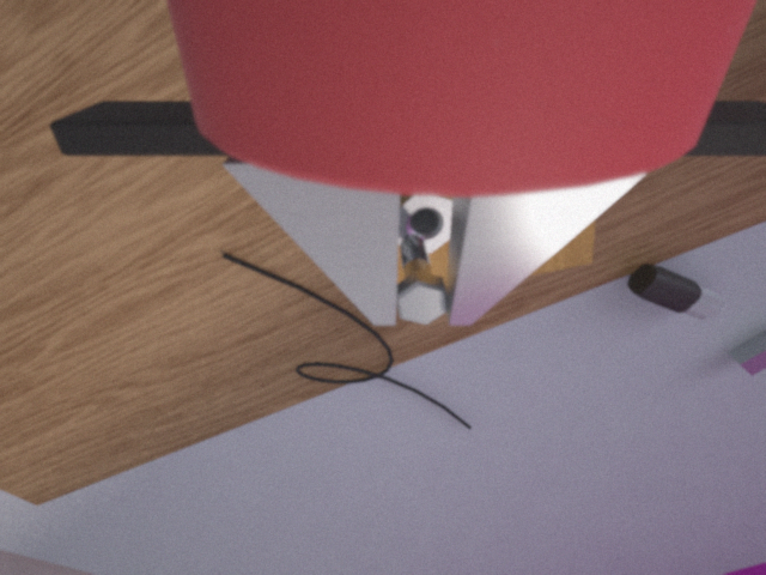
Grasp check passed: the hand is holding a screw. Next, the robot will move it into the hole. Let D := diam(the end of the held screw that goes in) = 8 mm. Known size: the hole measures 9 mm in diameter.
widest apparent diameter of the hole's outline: 30 px
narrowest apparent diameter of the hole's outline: 26 px

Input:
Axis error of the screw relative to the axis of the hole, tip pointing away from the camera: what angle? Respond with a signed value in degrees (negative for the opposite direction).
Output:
0
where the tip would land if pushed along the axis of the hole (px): (411,237)
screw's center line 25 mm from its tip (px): (421,296)
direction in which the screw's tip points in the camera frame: [-0.03, -0.61, 0.79]
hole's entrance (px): (425,224)
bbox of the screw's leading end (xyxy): [399, 233, 425, 255]

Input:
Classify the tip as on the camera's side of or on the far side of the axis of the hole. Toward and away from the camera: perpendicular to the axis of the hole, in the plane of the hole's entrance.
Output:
far side

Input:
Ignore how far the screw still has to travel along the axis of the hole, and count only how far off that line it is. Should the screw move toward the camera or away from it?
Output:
toward
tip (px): (412,244)
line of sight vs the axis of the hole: 30°
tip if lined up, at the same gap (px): (426,230)
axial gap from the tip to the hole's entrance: 3.9 mm
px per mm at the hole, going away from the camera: 2.9
